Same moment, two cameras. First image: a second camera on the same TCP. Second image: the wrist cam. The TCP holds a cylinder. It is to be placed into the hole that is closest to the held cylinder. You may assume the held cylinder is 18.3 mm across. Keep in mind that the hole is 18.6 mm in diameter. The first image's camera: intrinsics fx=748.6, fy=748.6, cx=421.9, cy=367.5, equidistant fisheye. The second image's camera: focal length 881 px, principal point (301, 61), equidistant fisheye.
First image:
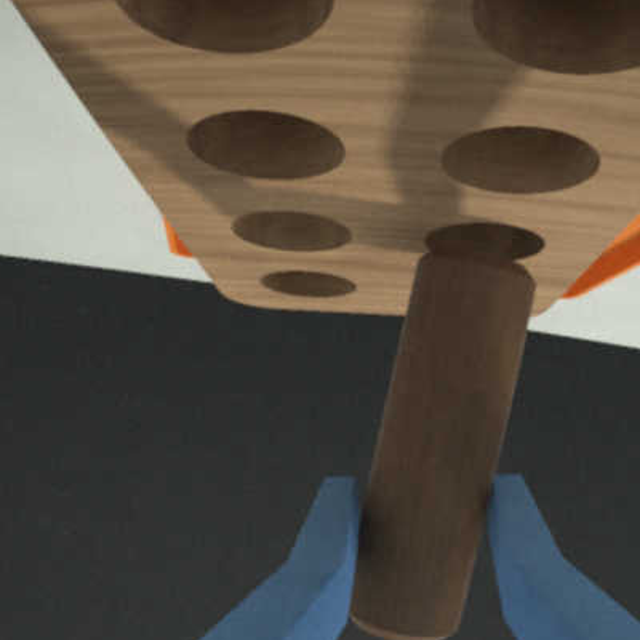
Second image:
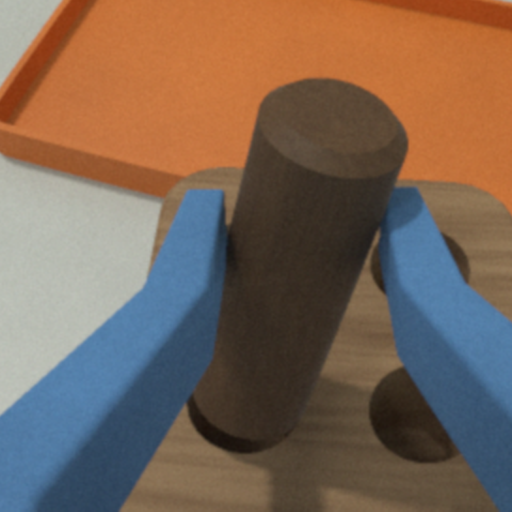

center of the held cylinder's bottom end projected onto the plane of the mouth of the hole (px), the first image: (480, 242)
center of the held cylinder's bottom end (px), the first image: (480, 259)
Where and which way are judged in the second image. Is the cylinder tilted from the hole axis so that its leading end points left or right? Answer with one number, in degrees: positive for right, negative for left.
-10
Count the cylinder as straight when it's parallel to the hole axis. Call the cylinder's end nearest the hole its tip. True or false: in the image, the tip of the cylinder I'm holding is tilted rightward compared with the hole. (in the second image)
False
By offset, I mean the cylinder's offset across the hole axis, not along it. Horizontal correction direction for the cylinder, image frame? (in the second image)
left
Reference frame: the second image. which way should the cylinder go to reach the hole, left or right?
left
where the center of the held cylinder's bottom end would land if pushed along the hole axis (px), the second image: (248, 405)
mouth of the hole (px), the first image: (484, 244)
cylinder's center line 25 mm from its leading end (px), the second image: (280, 298)
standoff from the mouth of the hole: 2.7 mm
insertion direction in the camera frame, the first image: [0.04, -0.99, 0.16]
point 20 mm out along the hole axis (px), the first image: (480, 373)
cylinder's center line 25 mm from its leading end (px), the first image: (444, 421)
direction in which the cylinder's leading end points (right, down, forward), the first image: [0.22, -0.98, 0.00]
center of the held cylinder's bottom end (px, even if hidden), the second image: (248, 398)
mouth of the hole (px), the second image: (244, 401)
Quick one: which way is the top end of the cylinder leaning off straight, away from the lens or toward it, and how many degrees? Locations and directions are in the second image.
Away from the lens, 9°
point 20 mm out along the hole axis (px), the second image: (243, 343)
